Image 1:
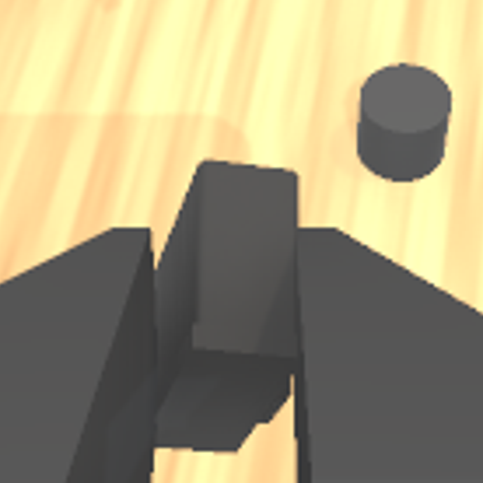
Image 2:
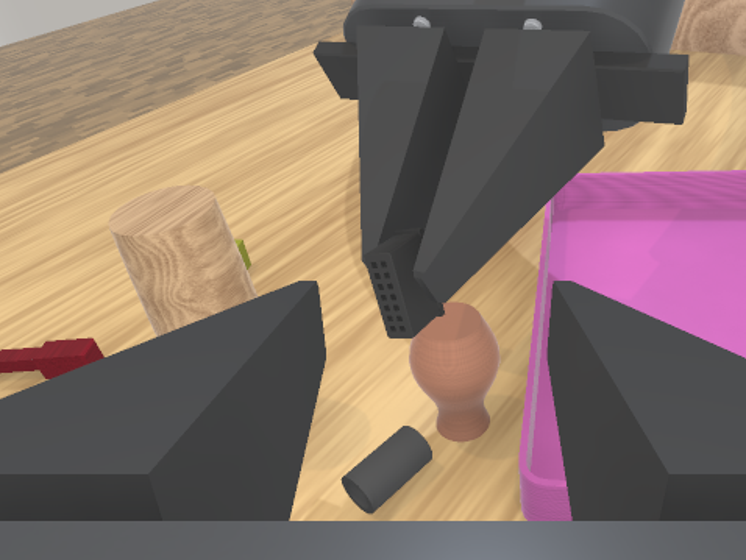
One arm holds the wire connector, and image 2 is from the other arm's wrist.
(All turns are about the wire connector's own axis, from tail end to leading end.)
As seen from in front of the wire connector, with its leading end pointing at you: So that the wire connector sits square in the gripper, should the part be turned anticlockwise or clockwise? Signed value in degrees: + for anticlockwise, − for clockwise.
-14
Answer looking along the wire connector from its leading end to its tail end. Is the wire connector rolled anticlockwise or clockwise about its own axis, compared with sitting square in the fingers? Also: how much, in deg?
14 degrees anticlockwise
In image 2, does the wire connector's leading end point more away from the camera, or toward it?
Toward
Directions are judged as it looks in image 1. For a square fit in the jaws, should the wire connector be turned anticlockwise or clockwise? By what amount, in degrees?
14 degrees anticlockwise
